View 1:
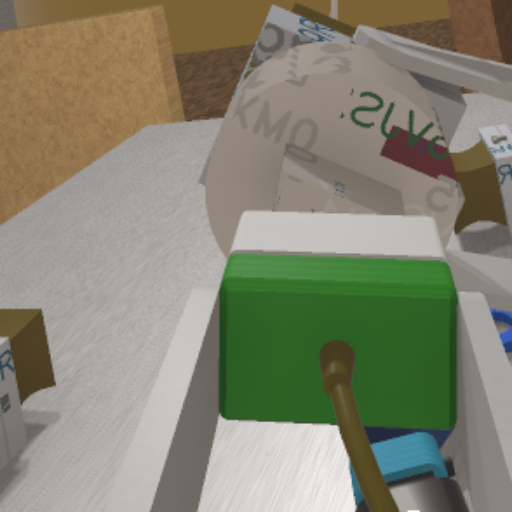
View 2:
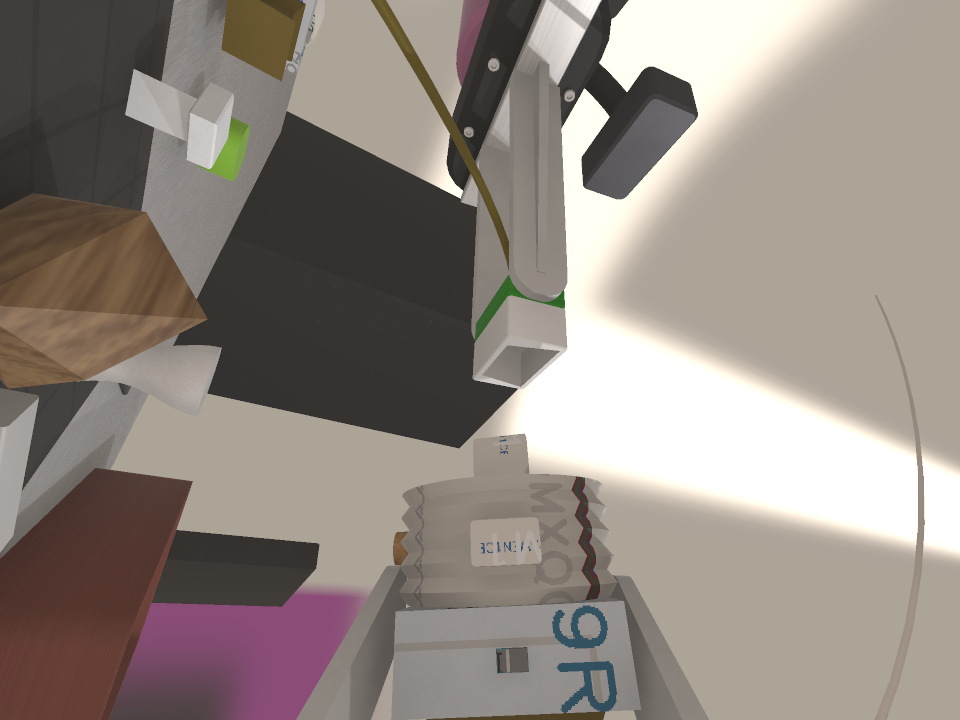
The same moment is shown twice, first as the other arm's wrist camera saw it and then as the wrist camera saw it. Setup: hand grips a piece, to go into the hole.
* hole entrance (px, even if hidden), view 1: (337, 272)
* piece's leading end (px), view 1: (330, 227)
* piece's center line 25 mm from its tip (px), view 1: (330, 171)
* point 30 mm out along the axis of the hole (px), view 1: (338, 200)
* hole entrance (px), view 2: (516, 365)
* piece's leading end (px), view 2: (499, 446)
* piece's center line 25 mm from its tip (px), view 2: (504, 537)
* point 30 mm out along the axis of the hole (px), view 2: (516, 456)
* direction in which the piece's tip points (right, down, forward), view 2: [-0.04, -0.89, 0.45]
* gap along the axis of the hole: 27.3 mm
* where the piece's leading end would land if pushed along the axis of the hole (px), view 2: (501, 365)
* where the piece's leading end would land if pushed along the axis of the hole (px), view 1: (328, 299)

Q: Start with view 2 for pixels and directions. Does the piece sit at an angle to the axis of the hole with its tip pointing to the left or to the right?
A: left

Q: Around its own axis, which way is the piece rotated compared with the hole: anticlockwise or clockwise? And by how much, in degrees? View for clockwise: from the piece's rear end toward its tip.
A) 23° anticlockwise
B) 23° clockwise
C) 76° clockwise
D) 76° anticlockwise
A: A

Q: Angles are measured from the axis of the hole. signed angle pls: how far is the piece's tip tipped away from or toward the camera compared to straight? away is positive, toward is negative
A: -3°

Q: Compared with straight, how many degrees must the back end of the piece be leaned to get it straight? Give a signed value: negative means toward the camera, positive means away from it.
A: -3°

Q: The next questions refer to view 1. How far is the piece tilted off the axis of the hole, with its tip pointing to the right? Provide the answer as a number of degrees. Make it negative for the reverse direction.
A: 1

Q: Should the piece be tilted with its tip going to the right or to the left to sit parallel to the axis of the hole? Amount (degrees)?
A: 1° left
